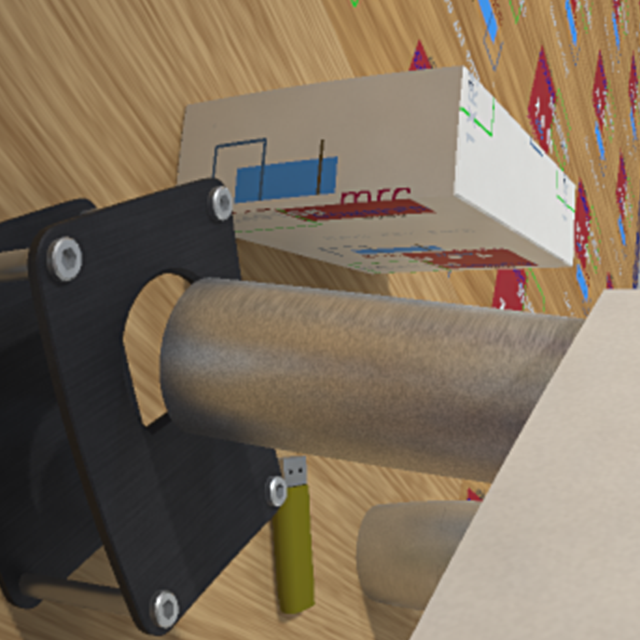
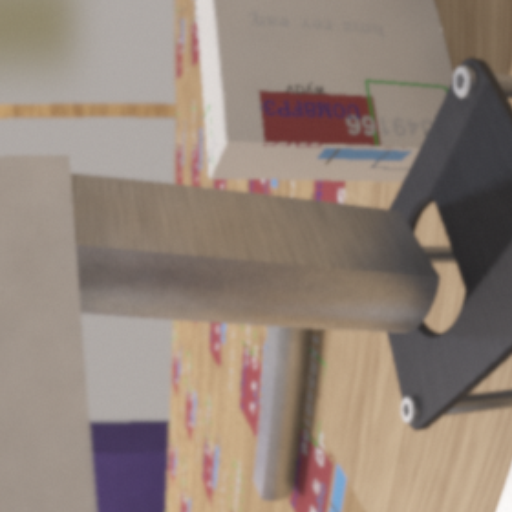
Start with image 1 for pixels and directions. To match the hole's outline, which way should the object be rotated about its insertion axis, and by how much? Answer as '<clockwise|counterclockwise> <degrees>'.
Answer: clockwise 16

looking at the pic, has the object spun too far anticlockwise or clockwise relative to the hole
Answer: anticlockwise

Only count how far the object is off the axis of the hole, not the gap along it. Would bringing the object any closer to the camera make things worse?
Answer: Yes

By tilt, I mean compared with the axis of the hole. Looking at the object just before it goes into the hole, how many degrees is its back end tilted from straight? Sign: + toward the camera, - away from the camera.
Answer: -3°

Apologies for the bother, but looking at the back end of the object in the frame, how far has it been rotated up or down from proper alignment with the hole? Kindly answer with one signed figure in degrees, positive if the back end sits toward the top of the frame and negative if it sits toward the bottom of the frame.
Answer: -7°

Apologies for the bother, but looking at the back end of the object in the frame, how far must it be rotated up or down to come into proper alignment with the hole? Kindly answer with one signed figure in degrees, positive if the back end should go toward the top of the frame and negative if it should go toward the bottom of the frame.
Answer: +7°
